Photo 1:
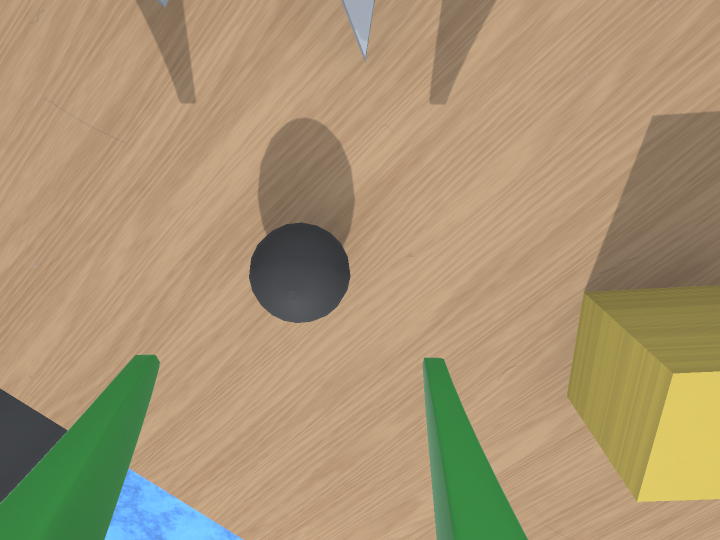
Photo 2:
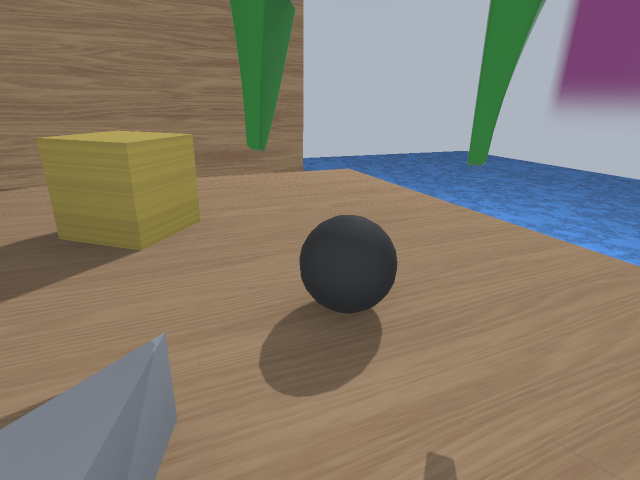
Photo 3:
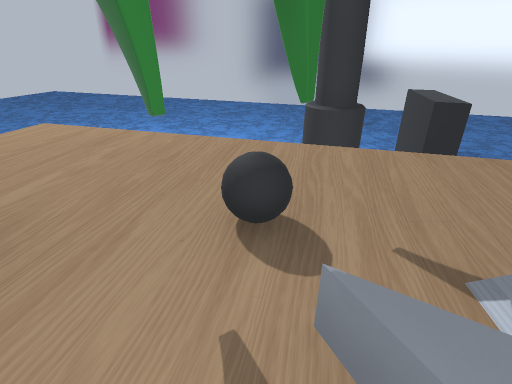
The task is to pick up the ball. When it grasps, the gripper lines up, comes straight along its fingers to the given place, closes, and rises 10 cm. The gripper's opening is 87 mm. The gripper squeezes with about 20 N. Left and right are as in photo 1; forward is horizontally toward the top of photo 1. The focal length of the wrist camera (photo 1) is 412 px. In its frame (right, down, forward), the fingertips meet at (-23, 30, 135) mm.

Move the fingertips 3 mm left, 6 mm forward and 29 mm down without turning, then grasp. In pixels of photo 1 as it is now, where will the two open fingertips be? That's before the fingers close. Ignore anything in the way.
(181, 302) and (406, 304)

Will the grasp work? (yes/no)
no

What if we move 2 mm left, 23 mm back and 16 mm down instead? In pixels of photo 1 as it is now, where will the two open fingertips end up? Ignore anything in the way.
(183, 384) and (409, 386)

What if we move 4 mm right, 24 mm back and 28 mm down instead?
(210, 367) and (420, 370)

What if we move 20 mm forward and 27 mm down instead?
(180, 270) and (417, 272)
